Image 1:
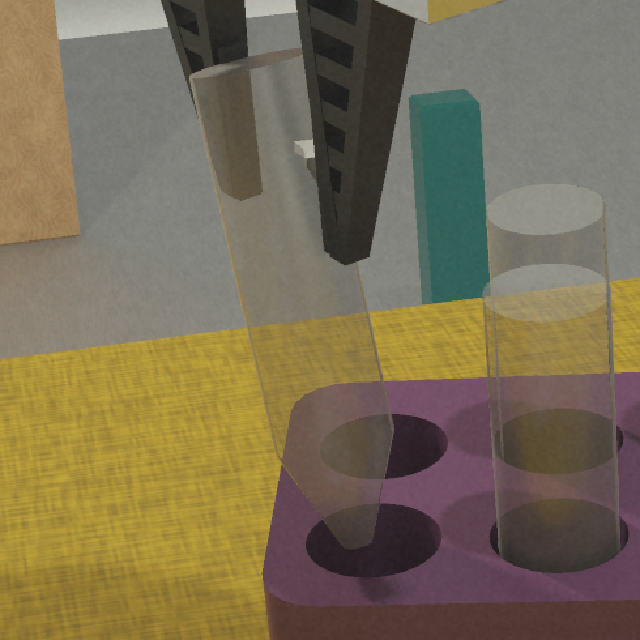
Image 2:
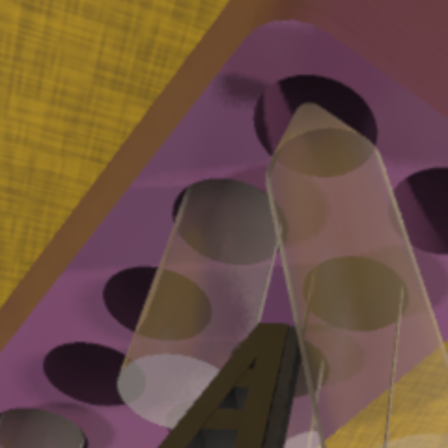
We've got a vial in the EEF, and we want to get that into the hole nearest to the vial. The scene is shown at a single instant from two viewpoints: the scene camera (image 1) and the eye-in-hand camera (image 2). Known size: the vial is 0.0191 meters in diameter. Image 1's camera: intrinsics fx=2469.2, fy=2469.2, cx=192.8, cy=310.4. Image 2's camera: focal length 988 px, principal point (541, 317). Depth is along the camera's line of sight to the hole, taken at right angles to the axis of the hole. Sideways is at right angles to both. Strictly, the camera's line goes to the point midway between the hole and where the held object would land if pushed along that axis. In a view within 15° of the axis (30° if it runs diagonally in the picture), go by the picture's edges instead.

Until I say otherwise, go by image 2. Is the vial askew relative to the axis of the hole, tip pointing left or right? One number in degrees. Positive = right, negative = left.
-16.4
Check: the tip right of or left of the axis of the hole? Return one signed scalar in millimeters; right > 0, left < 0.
-1.6
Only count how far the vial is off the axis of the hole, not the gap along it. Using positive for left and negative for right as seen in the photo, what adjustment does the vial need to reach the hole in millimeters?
-1.6 mm
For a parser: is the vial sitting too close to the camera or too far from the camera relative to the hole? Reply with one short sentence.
It is too close to the camera.
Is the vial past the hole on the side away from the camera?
No
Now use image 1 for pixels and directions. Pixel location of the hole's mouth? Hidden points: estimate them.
(373, 539)
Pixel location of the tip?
(357, 543)
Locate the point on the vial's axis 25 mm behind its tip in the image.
(324, 393)
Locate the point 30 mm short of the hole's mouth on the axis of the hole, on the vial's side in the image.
(358, 374)
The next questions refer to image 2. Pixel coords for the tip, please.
(309, 114)
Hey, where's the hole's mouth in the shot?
(315, 128)
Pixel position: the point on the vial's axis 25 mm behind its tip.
(334, 207)
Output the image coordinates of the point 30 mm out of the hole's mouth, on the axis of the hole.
(290, 238)
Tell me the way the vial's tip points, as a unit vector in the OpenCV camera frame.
[-0.31, -0.71, 0.63]
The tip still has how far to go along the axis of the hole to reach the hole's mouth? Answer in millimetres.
1.1 mm
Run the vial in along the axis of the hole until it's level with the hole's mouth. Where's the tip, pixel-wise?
(310, 111)
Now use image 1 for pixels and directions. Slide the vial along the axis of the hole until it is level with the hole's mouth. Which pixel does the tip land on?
(358, 549)
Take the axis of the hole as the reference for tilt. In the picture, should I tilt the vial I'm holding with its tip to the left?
Yes
